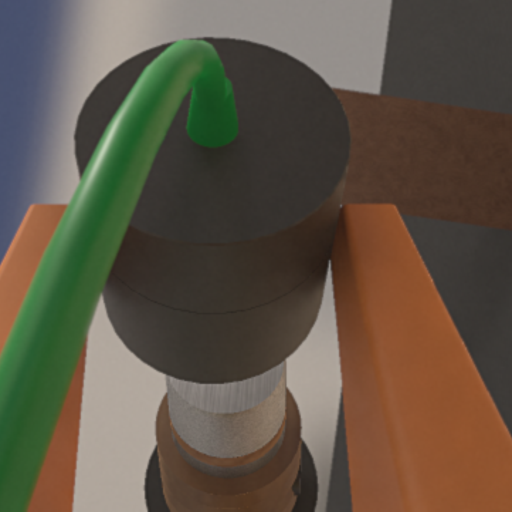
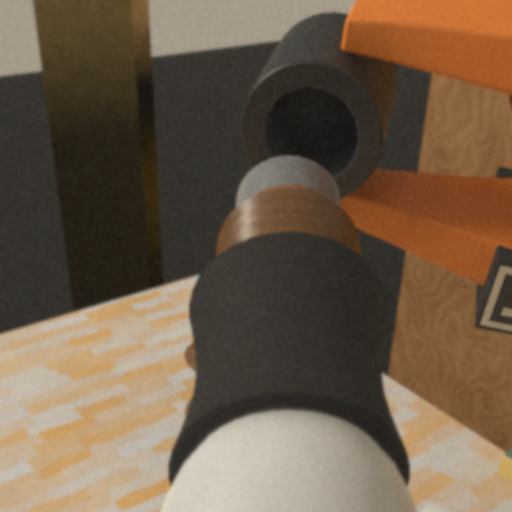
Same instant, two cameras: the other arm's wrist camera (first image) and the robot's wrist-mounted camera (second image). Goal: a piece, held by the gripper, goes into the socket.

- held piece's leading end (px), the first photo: [225, 360]
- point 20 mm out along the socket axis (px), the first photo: [212, 348]
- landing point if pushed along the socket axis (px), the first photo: [227, 279]
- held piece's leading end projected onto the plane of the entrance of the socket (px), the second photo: [310, 146]
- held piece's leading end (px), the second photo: [288, 201]
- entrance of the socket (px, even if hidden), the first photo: [212, 277]
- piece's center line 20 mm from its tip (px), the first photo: [228, 436]
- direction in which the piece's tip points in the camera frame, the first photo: [-0.04, -0.83, -0.55]
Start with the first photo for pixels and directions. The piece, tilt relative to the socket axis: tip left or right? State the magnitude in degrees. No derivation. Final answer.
2° left
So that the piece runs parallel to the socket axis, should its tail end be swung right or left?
left
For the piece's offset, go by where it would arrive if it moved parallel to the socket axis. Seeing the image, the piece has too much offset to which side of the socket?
The right
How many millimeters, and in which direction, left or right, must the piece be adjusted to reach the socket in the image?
1.9 mm, left
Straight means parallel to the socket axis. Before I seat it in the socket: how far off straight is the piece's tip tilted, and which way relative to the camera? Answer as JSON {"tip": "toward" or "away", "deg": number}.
{"tip": "away", "deg": 11}
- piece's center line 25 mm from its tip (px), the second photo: [288, 285]
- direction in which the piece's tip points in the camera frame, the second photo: [0.01, -0.74, 0.67]
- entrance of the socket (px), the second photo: [310, 137]
